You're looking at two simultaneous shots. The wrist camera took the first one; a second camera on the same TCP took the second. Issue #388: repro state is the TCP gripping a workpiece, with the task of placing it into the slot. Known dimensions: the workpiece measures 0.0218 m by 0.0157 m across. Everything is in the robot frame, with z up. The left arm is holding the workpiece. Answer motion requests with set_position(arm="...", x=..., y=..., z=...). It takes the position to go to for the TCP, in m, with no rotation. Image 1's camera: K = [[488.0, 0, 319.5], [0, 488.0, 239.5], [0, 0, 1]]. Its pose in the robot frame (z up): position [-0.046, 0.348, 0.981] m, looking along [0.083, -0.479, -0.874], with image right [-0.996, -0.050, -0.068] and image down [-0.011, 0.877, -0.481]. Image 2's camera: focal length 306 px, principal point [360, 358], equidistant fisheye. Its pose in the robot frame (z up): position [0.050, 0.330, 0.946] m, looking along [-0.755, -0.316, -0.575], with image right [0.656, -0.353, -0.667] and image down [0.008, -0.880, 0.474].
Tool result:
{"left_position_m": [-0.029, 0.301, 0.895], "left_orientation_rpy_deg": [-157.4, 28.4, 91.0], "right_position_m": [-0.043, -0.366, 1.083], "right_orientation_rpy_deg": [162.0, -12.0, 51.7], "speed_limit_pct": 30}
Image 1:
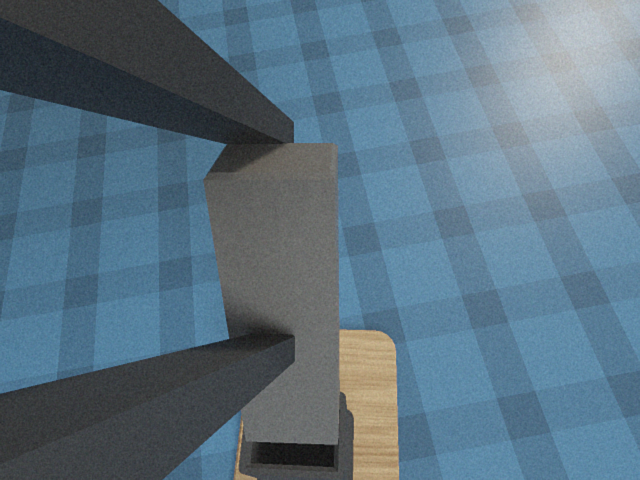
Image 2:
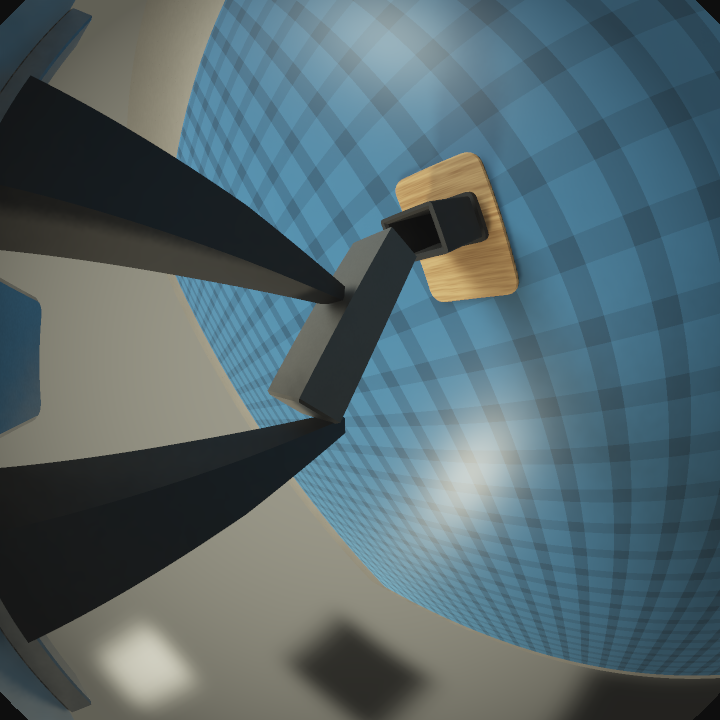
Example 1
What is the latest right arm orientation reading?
[162.0, -12.0, 51.7]

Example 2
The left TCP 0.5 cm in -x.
set_position(arm="left", x=-0.034, y=0.301, z=0.895)
